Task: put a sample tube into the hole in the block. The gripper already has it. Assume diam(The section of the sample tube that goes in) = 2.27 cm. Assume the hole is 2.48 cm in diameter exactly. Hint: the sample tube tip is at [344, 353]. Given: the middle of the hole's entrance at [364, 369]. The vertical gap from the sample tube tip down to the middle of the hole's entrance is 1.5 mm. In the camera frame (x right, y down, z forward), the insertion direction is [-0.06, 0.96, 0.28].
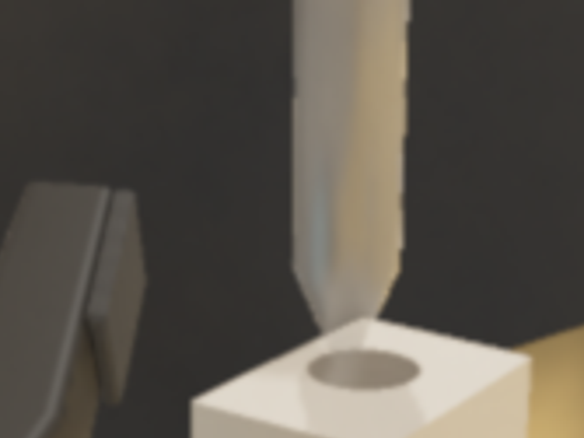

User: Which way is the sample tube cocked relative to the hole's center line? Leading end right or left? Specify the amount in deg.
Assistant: 0 degrees
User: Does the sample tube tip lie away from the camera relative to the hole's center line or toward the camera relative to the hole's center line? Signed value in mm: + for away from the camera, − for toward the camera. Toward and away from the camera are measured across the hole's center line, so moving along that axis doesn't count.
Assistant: 5
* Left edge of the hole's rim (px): [306, 368]
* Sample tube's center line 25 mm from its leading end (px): [346, 244]
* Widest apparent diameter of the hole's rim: 115 px
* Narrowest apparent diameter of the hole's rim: 42 px
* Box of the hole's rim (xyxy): [306, 348, 421, 390]
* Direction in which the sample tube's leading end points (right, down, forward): [-0.06, 0.96, 0.28]
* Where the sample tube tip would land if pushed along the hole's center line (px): [344, 360]
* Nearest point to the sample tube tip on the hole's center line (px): [364, 362]
